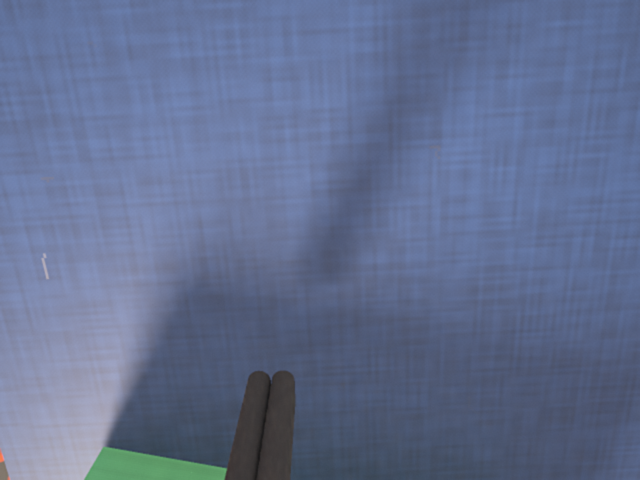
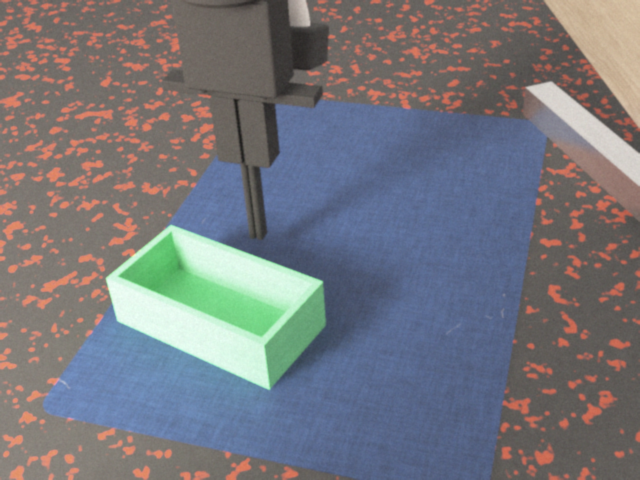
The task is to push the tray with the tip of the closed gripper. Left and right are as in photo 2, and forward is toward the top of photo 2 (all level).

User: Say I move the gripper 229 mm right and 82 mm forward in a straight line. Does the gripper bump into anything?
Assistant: Yes.
